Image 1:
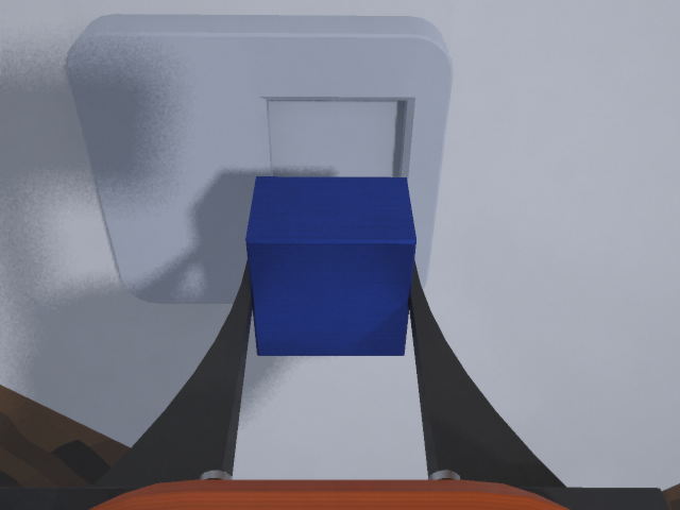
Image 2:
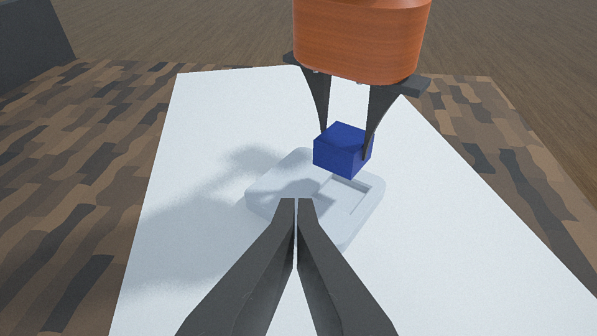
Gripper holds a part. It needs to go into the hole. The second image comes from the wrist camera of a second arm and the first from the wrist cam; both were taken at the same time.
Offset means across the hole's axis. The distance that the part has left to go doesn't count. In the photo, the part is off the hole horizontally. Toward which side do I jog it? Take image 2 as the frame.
The right side

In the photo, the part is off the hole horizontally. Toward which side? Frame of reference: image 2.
The left side

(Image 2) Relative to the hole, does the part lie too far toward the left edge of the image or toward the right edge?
It lies too far toward the left edge.
